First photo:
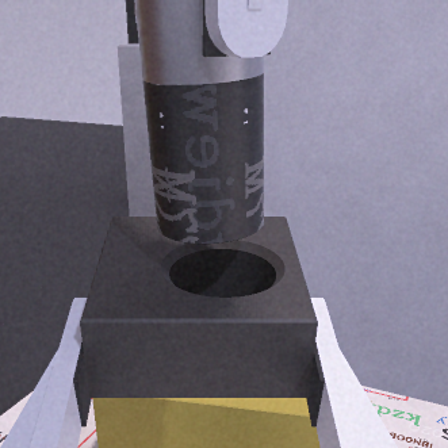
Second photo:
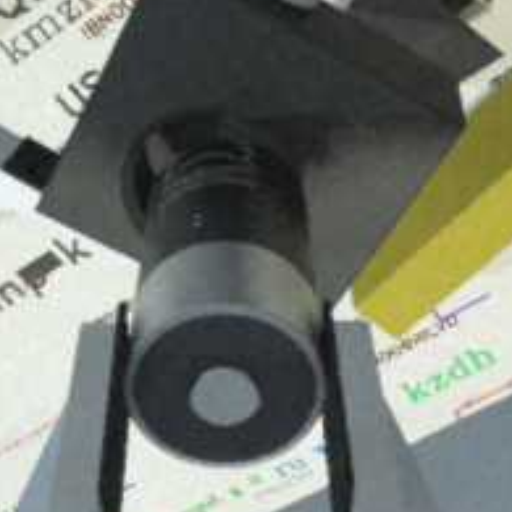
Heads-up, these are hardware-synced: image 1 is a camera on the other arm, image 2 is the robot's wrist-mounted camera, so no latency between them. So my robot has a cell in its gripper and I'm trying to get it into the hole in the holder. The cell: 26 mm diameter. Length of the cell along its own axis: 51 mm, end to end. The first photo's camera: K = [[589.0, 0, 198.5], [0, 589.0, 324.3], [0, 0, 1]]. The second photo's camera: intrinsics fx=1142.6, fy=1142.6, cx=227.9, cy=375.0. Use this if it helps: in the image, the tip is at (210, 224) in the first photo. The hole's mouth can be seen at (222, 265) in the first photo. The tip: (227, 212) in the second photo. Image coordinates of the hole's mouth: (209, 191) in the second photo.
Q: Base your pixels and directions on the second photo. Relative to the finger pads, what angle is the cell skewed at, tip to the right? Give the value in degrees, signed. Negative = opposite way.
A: 1
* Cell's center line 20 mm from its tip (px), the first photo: (206, 140)
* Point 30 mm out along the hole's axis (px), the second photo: (190, 283)
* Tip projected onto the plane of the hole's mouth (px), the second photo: (232, 184)
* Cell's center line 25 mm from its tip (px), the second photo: (226, 291)
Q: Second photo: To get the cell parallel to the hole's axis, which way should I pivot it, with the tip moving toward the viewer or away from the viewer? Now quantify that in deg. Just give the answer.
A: Toward, 2°
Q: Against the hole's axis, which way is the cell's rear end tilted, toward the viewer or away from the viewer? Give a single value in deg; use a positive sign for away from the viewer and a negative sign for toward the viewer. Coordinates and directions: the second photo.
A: -2
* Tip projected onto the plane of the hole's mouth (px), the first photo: (210, 260)
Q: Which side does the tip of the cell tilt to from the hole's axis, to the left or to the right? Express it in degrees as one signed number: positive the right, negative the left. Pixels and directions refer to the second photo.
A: -4
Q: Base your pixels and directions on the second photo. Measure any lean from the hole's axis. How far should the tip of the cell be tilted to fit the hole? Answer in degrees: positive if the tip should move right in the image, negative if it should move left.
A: +4°
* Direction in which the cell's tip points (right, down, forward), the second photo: [0.01, -0.58, 0.82]
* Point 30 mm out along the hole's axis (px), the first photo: (225, 145)
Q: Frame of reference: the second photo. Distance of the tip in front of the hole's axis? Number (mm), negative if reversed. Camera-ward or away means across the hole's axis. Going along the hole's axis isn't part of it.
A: 2.1
